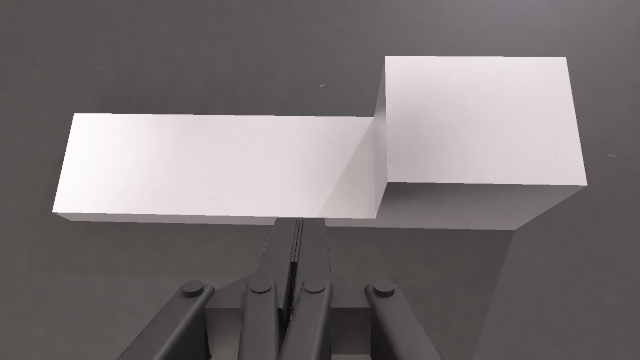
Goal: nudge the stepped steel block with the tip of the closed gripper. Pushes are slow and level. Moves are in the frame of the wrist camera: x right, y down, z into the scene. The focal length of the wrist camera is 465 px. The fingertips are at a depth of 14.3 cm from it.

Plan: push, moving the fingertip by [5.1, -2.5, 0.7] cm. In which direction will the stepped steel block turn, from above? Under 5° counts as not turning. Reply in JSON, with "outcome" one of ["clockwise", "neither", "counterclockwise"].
{"outcome": "counterclockwise"}

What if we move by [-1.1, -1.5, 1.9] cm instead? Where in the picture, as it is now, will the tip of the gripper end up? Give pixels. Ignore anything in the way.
[272, 185]
